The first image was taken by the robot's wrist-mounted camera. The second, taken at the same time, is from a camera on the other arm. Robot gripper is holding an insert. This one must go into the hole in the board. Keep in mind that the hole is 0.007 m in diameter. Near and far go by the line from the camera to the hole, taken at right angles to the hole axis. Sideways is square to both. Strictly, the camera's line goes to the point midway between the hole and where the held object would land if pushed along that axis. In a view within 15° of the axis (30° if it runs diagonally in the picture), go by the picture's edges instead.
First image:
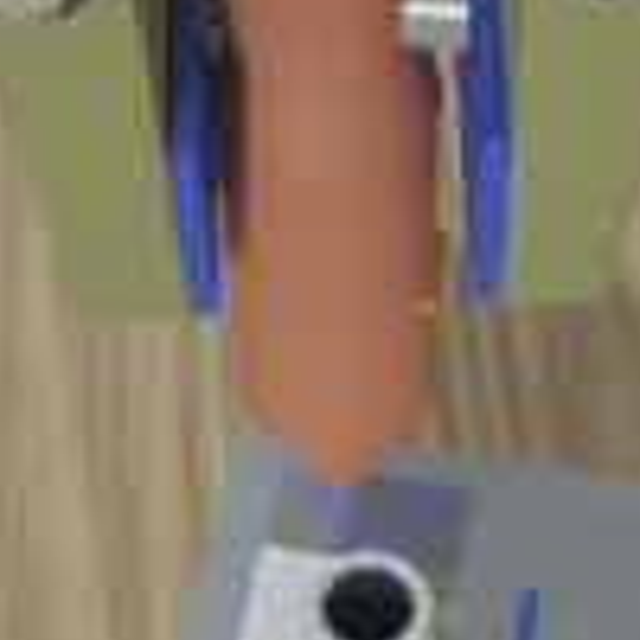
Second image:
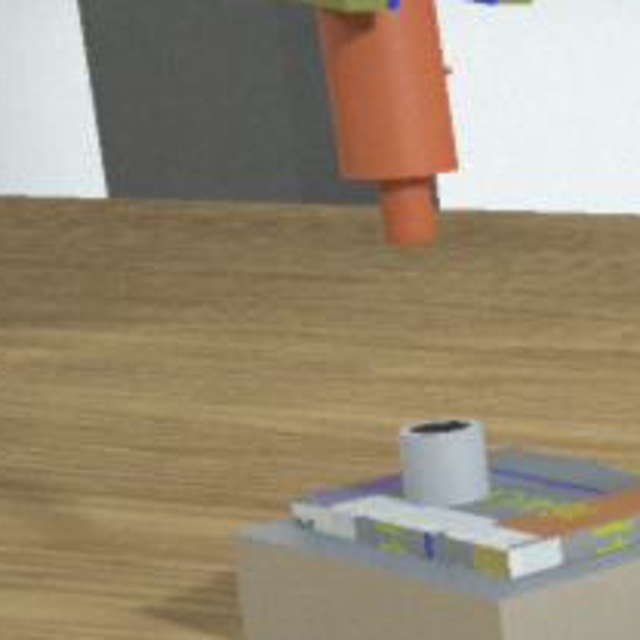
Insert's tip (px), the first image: (338, 447)
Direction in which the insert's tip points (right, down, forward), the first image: [0.01, 0.64, 0.77]
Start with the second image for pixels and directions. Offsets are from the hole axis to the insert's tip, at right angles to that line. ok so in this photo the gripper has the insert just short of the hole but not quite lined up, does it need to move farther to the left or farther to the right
farther to the right
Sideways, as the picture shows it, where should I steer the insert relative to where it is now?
Further right
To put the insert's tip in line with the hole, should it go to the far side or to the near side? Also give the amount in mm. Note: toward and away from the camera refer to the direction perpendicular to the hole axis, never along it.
Far side, 2 mm
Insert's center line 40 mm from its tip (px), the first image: (323, 67)
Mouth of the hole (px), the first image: (367, 607)
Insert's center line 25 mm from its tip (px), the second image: (382, 45)
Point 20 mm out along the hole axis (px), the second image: (422, 279)
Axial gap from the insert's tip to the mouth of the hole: 25 mm
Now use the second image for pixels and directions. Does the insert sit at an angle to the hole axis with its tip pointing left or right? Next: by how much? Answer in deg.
Right, 2 deg
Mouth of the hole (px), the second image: (440, 427)
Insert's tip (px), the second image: (411, 241)
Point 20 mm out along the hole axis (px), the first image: (363, 477)
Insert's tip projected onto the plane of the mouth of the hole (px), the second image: (433, 430)
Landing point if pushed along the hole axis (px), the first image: (346, 614)
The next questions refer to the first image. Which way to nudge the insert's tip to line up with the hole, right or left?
Right
